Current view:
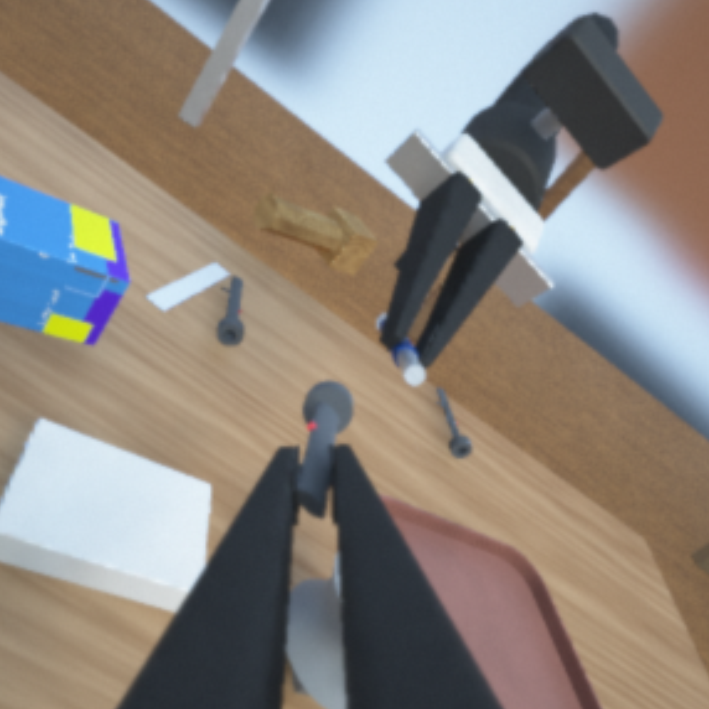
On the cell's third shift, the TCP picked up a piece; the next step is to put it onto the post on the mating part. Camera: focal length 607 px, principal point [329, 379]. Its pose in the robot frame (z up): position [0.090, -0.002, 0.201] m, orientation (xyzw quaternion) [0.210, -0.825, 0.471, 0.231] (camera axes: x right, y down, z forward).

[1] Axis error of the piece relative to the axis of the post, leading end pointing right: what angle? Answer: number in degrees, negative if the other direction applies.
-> +3.4

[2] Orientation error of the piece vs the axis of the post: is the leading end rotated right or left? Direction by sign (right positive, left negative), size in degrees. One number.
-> +3.4

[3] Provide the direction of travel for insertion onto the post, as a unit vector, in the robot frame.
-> [0.00, -0.97, -0.25]

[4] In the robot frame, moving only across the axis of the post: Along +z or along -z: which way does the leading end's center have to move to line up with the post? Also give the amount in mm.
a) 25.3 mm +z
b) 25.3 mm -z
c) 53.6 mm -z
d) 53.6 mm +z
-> a

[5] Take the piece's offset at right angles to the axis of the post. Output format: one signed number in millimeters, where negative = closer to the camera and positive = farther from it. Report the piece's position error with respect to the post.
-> 1.6

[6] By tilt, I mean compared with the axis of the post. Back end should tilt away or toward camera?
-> away

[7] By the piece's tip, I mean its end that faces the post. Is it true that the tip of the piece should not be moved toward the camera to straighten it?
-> No

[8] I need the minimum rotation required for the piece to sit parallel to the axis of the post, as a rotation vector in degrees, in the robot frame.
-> [1, -1, 4]
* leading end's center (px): [329, 404]
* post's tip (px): [415, 375]
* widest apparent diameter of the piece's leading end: 49 px
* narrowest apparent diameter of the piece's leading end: 46 px
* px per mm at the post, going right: 2.9
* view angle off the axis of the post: 18.5°
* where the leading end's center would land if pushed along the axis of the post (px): [329, 403]
